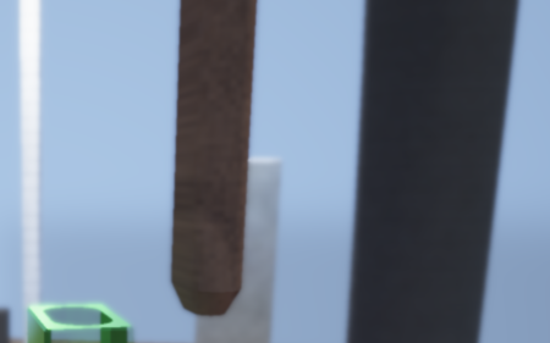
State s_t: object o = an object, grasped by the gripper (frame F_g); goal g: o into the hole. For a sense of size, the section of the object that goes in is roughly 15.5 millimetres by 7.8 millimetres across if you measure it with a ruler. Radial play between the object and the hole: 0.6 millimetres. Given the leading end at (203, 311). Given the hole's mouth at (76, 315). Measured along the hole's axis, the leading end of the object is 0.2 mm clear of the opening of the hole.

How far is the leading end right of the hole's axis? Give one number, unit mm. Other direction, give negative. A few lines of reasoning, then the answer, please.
Leading end at (203, 311), hole at (76, 315)
Gap along the axis ≈ 0.2 mm
Pushed straight in, it lands at (203, 312)
Its miss has a component of 126.6 px right
Scale that way ≈ 6.74 px/mm
Offset = 126.6 / 6.74 = 18.8 mm
So: 18.8
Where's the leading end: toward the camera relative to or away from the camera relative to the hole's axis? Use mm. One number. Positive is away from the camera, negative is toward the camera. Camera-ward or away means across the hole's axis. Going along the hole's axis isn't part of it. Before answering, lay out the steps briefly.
Leading end at (203, 311), hole at (76, 315)
Gap along the axis ≈ 0.2 mm
Pushed straight in, it lands at (203, 312)
Its miss has a component of 5.2 px away from the camera
Scale that way ≈ 1.15 px/mm
Offset = 5.2 / 1.15 = 4.5 mm
So: 4.5
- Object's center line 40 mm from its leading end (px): (215, 28)
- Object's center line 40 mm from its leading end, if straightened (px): (217, 27)
